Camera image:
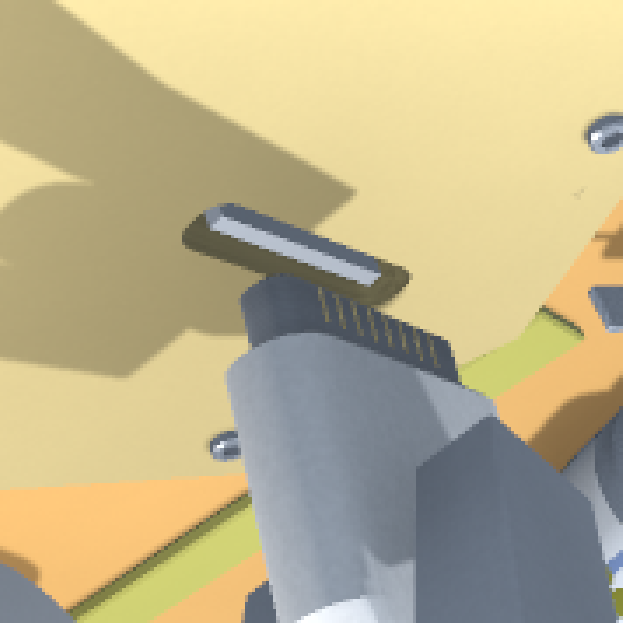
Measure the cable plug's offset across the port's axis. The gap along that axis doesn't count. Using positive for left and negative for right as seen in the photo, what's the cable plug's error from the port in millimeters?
-2.1 mm

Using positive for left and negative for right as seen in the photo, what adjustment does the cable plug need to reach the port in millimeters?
+2.1 mm

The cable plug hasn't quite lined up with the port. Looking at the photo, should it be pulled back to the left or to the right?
It should be pulled back to the left.

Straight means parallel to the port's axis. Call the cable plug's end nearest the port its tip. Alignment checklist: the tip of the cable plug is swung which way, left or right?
right

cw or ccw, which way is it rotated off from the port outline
cw

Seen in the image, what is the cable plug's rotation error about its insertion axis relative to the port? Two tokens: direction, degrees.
clockwise 3

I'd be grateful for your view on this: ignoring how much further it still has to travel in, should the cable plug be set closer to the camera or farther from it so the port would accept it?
closer

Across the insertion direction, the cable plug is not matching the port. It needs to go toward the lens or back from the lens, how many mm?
Toward the lens, 3.1 mm.

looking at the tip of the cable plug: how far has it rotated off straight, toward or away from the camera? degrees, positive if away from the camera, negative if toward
-3°
